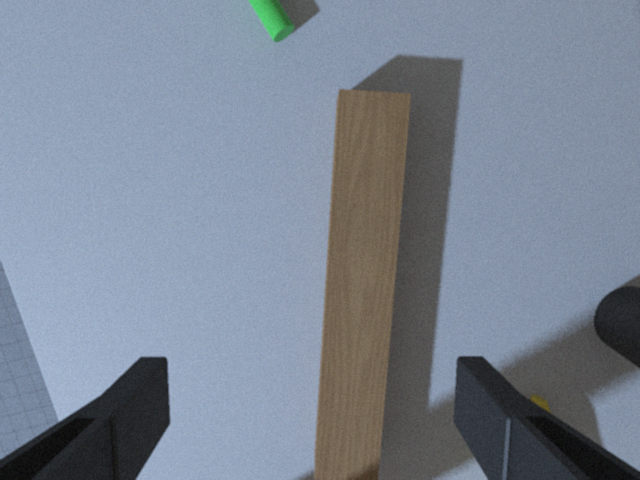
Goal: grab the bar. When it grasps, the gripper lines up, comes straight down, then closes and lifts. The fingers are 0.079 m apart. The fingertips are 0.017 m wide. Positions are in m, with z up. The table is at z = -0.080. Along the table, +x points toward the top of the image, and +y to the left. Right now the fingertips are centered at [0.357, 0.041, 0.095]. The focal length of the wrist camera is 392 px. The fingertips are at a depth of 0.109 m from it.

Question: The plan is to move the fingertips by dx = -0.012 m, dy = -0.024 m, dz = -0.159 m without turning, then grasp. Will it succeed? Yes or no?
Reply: Yes

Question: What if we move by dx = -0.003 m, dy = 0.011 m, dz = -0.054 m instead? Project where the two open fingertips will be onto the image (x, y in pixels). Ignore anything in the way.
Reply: [190, 331] and [381, 331]

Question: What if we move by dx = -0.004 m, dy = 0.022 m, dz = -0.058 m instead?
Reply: [169, 329] and [355, 329]

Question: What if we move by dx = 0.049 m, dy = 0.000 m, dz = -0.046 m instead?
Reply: [208, 205] and [416, 206]

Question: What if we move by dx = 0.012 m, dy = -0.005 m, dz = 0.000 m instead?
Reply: [185, 348] and [473, 348]

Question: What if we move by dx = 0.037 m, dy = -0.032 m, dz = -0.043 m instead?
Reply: [293, 237] and [503, 238]

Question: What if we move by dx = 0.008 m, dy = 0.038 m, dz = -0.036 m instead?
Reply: [99, 319] and [316, 319]

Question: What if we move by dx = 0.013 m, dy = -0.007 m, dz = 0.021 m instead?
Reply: [165, 384] and [522, 384]
